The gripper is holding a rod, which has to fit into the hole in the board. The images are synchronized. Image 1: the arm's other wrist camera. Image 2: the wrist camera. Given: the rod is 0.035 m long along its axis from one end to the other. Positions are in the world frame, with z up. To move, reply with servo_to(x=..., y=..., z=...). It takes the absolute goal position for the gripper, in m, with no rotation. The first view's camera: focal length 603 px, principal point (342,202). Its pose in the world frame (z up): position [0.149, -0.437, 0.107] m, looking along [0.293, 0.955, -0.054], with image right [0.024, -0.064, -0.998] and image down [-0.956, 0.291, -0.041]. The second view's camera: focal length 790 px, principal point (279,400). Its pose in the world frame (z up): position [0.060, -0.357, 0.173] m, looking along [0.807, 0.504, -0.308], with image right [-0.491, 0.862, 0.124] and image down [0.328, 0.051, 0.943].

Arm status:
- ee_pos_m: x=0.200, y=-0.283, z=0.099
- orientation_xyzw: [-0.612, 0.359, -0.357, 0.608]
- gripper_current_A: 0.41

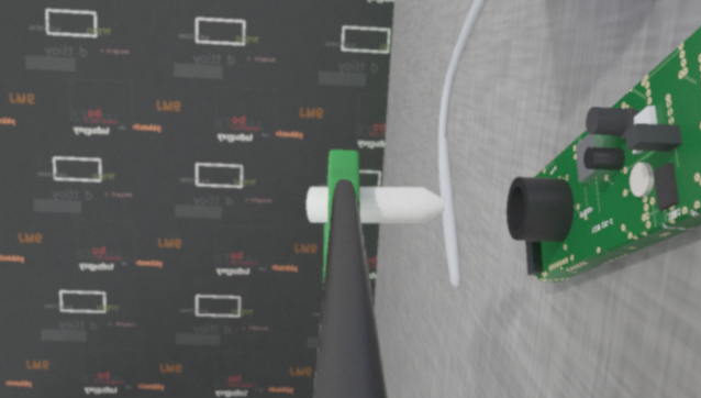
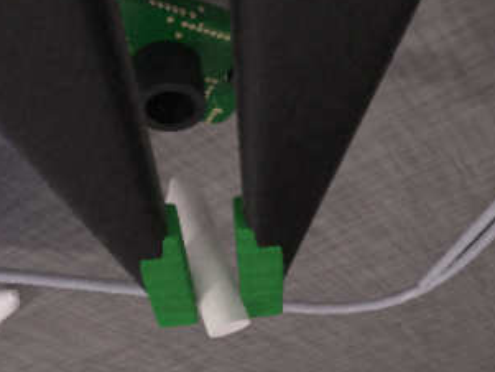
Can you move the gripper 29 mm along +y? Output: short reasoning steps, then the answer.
Now at x=0.200, y=-0.283, z=0.099
Move by x=0.000, y=0.029, z=0.000
x: 0.200 + 0.000 = 0.200
y: -0.283 + 0.029 = -0.254
z: 0.099 + 0.000 = 0.099
Final answer: servo_to(x=0.200, y=-0.254, z=0.099)

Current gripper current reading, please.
0.41 A

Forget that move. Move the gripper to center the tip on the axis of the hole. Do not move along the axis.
servo_to(x=0.200, y=-0.283, z=0.099)
